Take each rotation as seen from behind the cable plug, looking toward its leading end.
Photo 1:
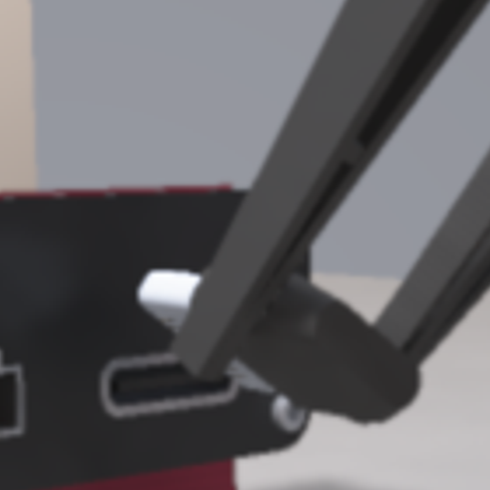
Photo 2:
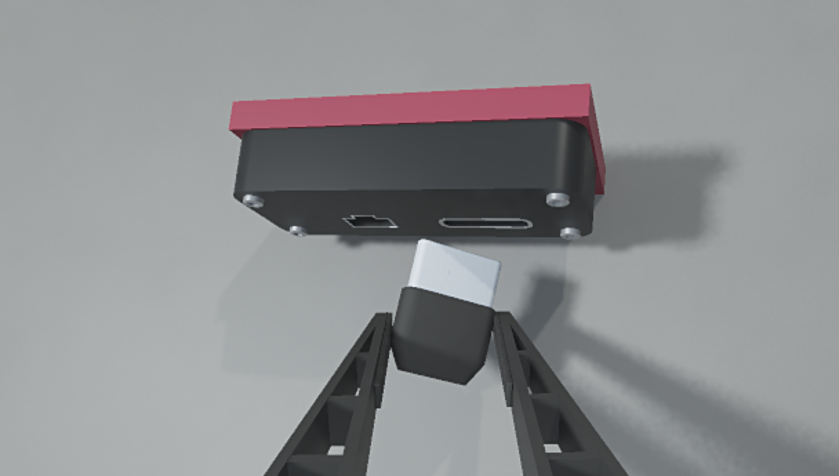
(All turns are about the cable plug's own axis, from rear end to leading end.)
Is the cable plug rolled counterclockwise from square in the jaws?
no

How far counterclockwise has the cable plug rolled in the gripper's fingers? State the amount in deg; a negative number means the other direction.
-19
